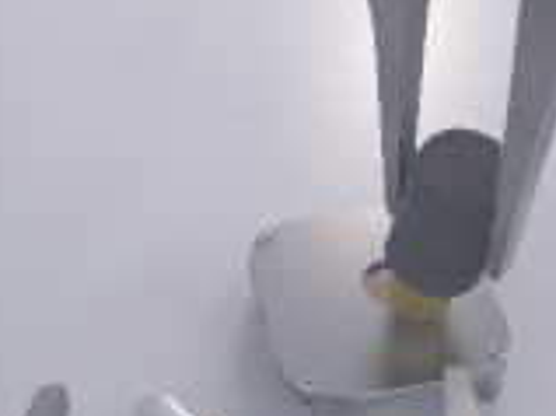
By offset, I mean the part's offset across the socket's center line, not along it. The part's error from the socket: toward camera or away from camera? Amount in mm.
Toward camera, 6.3 mm.
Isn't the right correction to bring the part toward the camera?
No
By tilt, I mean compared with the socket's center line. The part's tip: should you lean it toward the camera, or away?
toward
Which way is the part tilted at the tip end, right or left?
Left
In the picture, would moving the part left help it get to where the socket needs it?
Yes
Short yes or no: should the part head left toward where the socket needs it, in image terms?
Yes
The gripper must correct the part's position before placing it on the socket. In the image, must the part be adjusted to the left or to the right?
To the left
